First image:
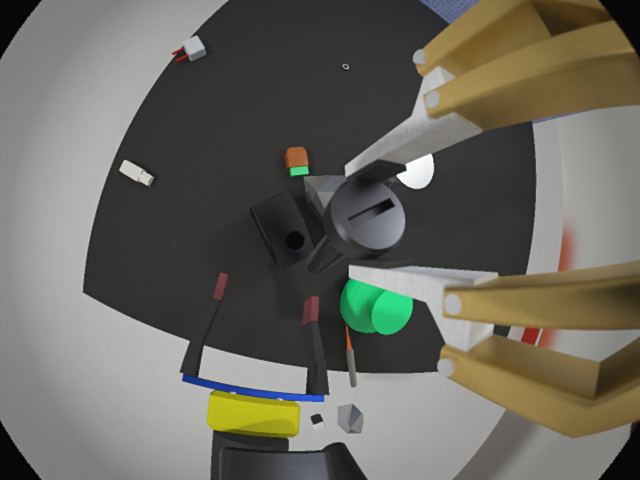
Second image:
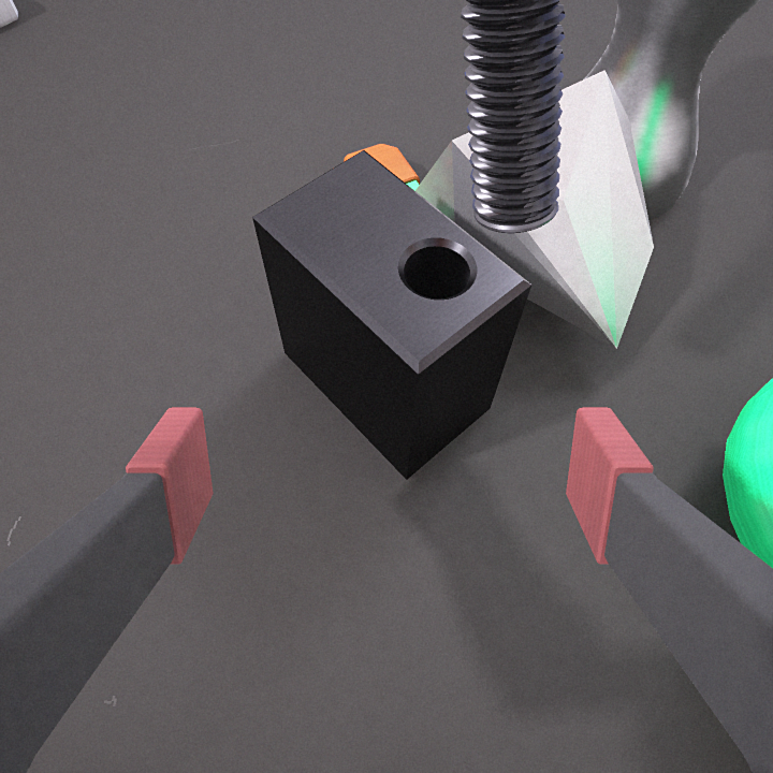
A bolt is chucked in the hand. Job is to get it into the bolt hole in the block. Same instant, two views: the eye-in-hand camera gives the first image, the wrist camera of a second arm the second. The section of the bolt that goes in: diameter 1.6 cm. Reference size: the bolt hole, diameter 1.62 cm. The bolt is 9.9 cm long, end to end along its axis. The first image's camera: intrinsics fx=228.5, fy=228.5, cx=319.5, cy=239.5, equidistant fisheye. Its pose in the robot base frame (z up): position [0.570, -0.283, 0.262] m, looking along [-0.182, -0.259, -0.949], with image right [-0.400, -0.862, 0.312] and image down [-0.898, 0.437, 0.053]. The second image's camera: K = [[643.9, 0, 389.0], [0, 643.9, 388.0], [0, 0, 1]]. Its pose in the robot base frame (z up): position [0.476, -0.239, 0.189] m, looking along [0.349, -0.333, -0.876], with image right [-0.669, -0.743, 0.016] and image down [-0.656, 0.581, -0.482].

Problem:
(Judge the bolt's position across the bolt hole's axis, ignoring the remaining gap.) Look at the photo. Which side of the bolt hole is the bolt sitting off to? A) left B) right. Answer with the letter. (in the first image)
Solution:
B
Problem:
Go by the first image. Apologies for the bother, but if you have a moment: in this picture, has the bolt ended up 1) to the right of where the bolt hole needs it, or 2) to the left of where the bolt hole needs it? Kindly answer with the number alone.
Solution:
1
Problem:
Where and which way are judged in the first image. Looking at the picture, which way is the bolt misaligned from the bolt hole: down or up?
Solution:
Down
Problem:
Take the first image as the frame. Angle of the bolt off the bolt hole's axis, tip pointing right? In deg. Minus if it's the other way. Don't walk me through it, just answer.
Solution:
4
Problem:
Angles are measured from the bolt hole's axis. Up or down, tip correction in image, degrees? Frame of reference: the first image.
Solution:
Up 20°
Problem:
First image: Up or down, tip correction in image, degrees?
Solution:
Up 20°
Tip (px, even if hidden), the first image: (314, 264)
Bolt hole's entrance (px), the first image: (295, 241)
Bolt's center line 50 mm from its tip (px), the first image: (333, 247)
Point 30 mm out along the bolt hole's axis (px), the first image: (304, 243)
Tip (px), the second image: (515, 213)
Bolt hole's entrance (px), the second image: (437, 268)
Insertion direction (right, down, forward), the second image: [-0.02, 0.48, 0.88]
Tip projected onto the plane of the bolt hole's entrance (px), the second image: (489, 312)
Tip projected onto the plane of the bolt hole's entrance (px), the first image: (304, 258)
